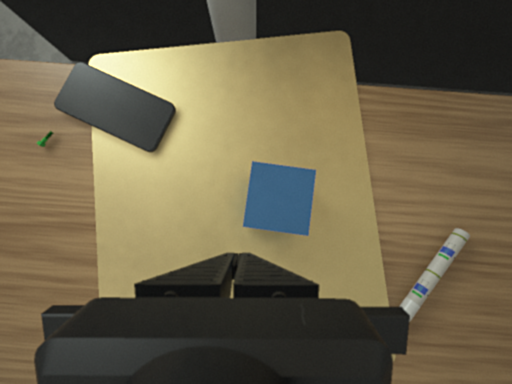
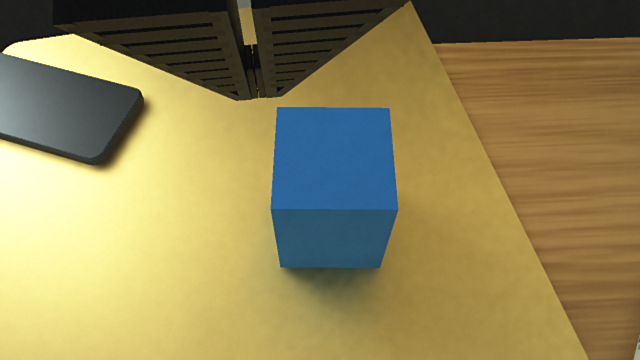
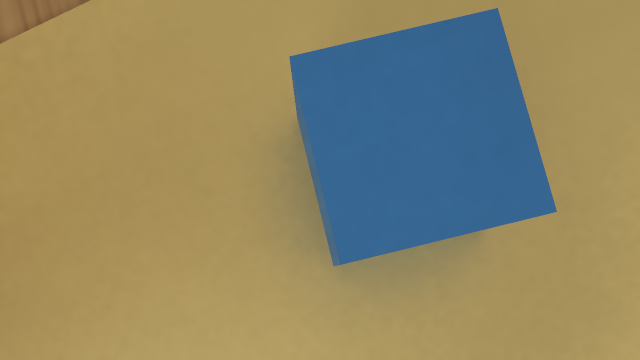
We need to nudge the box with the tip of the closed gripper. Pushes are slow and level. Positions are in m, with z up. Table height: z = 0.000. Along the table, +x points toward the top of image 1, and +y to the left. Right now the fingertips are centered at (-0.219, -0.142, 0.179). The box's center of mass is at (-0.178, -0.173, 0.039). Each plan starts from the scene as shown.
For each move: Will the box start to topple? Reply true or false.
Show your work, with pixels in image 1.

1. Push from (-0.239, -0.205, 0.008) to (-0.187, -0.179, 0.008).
Center of mass: (276, 200)
Path: (302, 255) to (279, 210)
The push is 0.008 m up, and the edge of the base is 0.036 m past the center of mass.
Tipping takes table friction over about 4.5, and most tables have less.
Answer: false

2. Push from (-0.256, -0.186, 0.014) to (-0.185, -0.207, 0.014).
Center of mass: (276, 200)
Path: (286, 271) to (303, 208)
The push is 0.014 m up, and the edge of the base is 0.035 m past the center of mass.
Tipping takes table friction over about 2.5, and most tables have less.
Answer: false
